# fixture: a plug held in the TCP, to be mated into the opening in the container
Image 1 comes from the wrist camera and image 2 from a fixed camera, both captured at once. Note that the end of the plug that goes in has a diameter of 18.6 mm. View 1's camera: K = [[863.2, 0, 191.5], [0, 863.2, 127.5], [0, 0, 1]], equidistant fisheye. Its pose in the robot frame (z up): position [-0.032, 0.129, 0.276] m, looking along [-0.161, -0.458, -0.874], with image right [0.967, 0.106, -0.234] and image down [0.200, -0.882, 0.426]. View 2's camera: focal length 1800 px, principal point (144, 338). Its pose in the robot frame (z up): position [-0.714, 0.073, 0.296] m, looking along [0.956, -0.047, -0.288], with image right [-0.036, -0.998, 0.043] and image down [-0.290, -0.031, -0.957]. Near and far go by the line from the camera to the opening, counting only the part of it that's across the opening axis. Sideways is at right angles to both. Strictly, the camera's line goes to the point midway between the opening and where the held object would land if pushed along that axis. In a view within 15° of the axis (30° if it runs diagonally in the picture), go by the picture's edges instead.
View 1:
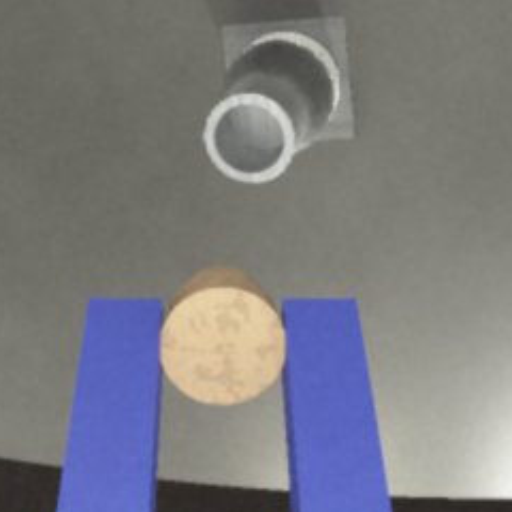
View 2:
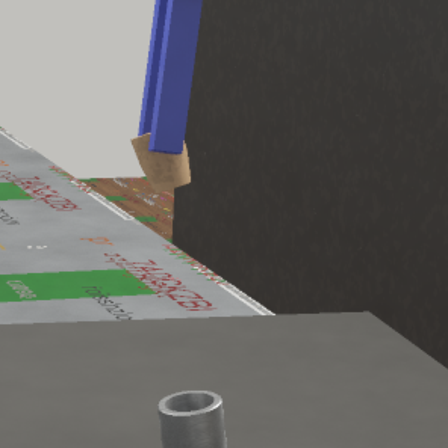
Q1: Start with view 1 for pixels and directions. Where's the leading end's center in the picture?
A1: (221, 302)

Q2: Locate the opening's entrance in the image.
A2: (248, 139)

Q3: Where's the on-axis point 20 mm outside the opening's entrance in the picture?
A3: (233, 162)

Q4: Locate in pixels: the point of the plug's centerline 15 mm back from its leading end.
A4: (222, 331)

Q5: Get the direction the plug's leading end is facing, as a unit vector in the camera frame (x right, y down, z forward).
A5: [0.02, -0.12, 0.99]

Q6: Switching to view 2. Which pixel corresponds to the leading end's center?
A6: (173, 187)

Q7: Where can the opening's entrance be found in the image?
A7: (189, 402)

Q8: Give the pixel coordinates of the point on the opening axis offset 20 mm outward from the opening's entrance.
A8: (184, 354)

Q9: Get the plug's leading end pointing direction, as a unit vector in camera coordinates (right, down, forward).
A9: [0.31, 0.94, 0.13]

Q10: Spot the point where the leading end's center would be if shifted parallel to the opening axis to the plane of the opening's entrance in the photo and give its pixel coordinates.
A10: (195, 389)

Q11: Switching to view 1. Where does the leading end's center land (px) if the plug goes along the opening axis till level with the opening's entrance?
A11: (291, 160)

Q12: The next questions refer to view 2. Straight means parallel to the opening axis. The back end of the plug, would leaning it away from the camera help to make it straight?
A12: No

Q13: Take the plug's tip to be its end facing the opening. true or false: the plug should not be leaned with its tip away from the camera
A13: false

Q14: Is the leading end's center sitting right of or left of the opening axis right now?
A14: Right

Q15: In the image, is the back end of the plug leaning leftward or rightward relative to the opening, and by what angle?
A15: Leftward, 12°

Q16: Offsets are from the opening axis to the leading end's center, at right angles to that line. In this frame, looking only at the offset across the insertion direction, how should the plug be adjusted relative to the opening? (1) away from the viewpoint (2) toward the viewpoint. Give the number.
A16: 2

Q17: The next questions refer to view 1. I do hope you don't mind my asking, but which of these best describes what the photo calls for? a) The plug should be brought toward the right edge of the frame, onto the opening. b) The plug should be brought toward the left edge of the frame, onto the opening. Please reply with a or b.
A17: b

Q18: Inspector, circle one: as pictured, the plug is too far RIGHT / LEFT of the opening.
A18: Right
